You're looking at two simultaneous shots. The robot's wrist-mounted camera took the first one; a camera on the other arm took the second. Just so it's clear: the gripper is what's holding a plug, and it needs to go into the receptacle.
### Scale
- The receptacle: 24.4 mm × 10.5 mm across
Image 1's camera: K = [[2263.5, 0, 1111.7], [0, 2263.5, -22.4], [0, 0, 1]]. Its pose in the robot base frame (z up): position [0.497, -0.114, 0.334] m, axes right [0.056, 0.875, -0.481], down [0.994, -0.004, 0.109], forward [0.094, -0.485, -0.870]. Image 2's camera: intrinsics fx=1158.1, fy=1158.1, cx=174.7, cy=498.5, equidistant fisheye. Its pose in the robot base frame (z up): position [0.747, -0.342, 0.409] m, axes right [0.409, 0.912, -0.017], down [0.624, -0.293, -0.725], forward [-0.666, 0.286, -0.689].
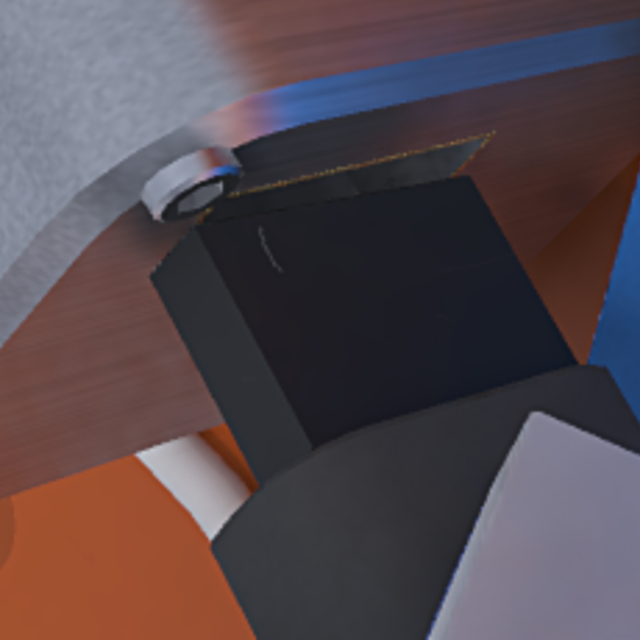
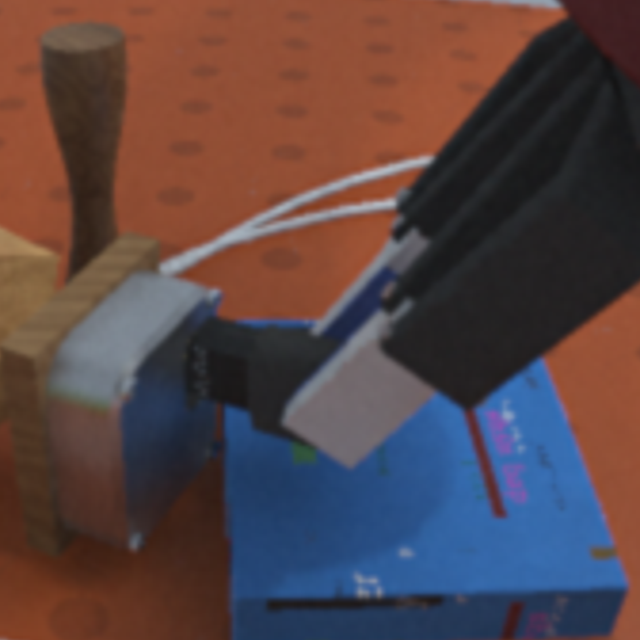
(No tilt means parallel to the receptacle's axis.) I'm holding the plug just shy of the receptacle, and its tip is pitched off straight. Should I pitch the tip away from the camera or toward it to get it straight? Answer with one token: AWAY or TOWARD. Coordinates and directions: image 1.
TOWARD
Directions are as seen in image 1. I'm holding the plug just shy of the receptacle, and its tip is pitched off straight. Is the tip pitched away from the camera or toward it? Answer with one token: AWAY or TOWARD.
AWAY
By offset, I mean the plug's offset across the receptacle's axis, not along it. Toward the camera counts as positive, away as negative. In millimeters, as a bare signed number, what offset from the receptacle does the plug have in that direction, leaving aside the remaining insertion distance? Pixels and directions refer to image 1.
3.1
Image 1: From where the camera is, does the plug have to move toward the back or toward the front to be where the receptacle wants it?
back
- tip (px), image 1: (302, 236)
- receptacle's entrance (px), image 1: (325, 207)
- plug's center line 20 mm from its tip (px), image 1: (438, 483)
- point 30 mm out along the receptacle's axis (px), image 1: (544, 566)
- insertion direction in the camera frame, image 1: [-0.57, -0.79, 0.22]
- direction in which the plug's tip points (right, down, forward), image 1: [-0.55, -0.80, 0.26]
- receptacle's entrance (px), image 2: (194, 371)
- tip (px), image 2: (202, 361)
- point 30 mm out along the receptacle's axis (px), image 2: (297, 405)
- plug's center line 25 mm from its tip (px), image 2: (288, 384)
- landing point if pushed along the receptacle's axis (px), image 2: (195, 359)
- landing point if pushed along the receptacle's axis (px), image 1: (288, 212)
